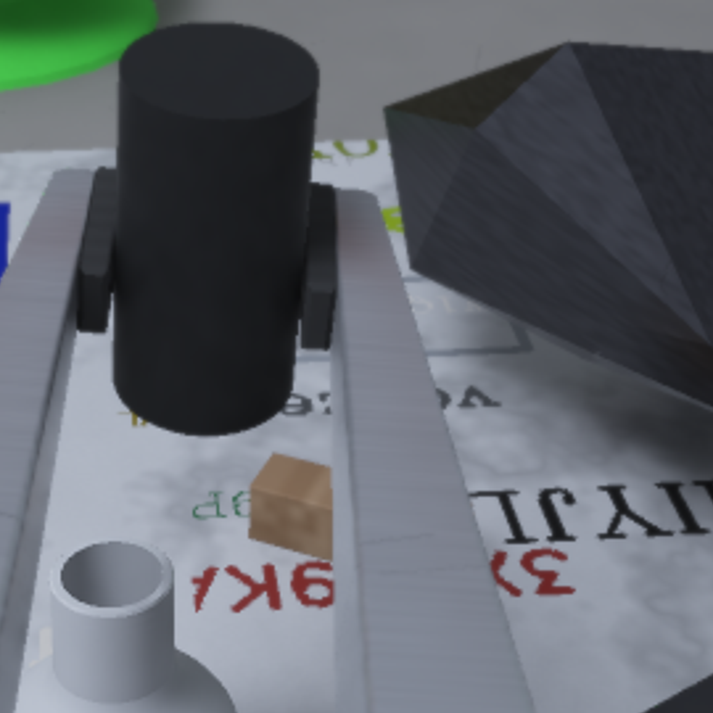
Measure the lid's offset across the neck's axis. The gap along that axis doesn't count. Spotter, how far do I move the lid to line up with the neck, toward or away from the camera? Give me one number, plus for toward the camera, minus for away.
-4.0 mm
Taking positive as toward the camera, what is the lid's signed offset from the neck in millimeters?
+4.0 mm
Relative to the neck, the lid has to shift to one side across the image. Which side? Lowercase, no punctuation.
left
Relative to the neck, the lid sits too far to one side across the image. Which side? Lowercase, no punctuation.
right
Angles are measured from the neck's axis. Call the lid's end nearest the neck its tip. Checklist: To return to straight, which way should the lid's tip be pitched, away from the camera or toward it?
The tip should be pitched 7° toward the camera.
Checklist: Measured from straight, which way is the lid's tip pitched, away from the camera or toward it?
The tip is pitched 7° away from the camera.
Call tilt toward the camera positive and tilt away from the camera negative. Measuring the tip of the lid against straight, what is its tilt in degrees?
-7°
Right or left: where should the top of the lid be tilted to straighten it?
left
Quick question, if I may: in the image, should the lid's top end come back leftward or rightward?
It should come back 2° leftward.
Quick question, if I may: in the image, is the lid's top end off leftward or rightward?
It is off 2° rightward.
